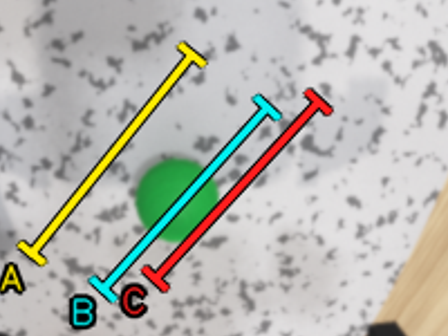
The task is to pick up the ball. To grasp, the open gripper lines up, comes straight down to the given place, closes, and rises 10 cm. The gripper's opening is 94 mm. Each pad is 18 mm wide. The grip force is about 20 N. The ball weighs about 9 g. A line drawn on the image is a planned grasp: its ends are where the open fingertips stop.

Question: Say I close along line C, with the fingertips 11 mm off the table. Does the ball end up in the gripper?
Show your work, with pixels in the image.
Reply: Open fingertips: (155, 278) and (318, 102)
Way in: clear.
The fingers overlap it by 17 mm from their tips.
They only catch its edge, so the first finger pushes it aside.
Answer: No.
